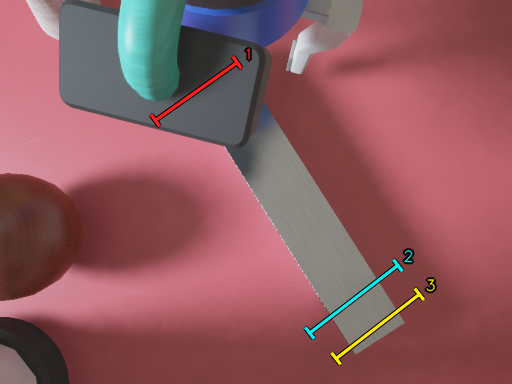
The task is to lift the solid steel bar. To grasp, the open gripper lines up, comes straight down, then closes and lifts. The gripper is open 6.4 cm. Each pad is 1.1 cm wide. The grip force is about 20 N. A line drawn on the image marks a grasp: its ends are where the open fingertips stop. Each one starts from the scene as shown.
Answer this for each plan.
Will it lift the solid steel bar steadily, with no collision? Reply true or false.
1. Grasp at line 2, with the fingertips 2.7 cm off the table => false
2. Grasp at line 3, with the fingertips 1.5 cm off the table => false
